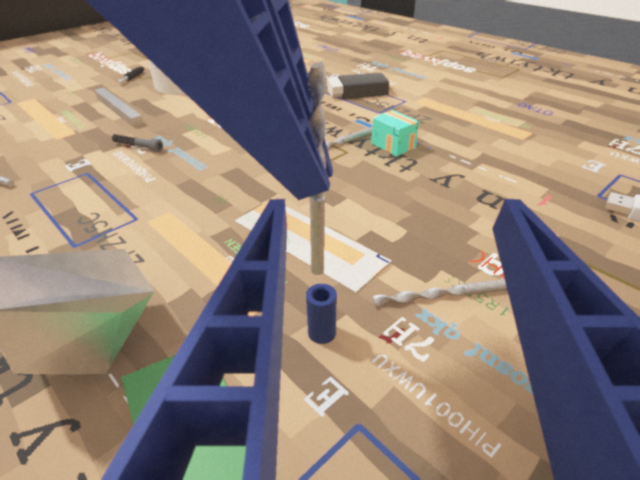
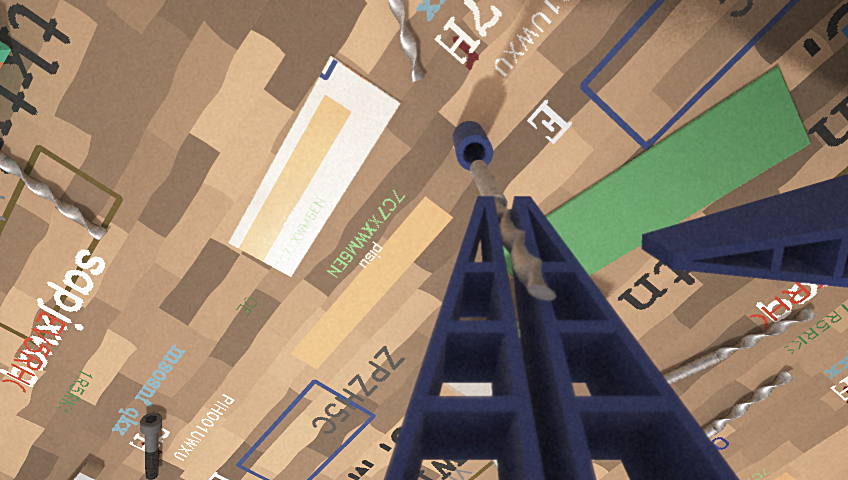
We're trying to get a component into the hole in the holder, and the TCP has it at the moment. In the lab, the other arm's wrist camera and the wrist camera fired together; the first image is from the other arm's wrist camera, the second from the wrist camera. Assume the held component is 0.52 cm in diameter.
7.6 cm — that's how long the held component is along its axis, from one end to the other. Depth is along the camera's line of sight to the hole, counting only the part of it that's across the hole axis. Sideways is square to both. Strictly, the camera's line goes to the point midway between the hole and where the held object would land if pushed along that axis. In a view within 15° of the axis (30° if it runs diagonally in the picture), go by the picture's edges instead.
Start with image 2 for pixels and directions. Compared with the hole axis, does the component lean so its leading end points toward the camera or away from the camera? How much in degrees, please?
0.4° away
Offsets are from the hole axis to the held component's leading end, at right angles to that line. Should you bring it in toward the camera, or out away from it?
In toward the camera
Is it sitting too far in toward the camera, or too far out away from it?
Too far out away from it
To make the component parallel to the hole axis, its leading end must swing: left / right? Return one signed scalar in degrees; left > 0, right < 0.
-2.1
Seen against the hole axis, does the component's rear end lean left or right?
right
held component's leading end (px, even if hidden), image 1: [317, 271]
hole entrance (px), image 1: [321, 294]
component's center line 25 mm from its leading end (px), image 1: [317, 218]
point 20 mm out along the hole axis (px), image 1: [320, 255]
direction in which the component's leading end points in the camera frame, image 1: [0.00, 0.76, 0.65]
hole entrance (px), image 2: [474, 153]
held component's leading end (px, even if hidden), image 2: [478, 167]
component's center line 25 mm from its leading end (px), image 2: [491, 193]
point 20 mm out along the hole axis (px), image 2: [481, 171]
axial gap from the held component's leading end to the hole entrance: 12.0 mm
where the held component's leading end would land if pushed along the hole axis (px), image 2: [474, 157]
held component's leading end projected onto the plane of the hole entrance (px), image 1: [318, 293]
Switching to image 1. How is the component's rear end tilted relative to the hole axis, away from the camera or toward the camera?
toward
